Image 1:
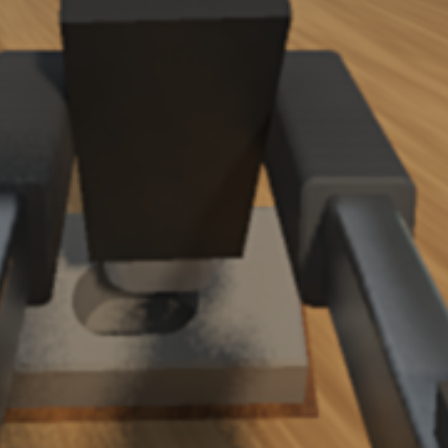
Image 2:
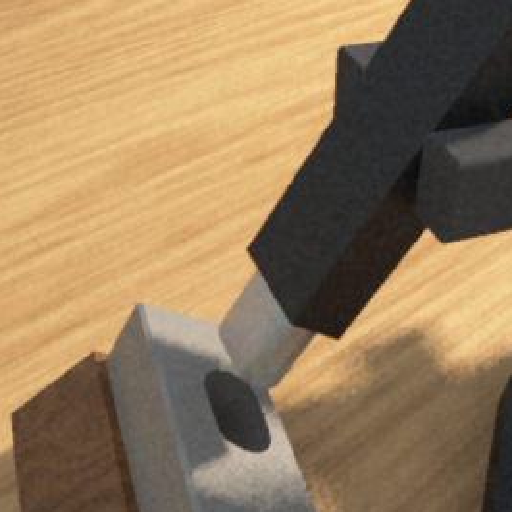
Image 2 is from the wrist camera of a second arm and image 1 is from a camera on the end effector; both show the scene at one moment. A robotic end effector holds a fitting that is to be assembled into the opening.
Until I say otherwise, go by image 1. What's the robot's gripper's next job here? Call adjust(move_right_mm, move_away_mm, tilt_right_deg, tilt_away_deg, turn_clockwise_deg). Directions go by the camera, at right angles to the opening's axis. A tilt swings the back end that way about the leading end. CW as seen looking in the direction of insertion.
adjust(-5.8, -0.8, -4, 5, 2)
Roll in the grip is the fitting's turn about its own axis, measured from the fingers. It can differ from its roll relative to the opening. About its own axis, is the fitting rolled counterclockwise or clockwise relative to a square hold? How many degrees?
counterclockwise, 2°
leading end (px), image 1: (162, 261)
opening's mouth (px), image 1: (135, 296)
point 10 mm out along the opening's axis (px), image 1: (130, 271)
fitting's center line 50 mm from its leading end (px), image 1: (167, 116)
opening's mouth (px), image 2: (237, 409)
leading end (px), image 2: (245, 357)
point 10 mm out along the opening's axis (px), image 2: (261, 377)
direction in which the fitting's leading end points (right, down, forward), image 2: [-0.55, 0.69, 0.48]
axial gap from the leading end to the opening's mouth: 9.6 mm
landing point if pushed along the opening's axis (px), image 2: (223, 389)
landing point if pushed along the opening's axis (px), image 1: (166, 285)
